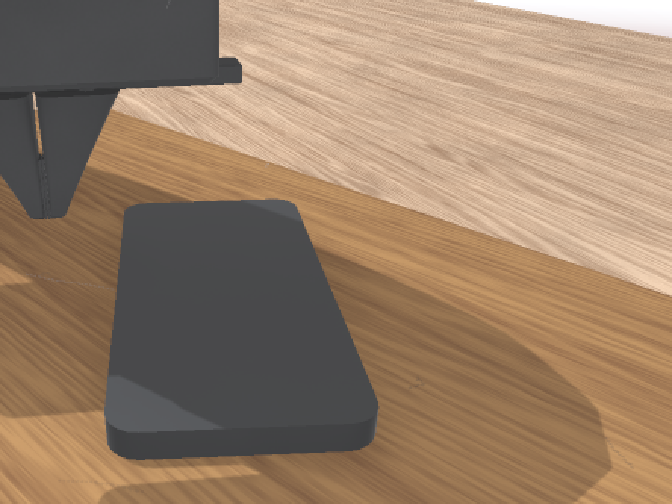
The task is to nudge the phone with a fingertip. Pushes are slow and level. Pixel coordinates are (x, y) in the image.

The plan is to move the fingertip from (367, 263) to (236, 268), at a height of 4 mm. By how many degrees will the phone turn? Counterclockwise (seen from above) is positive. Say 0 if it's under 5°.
20
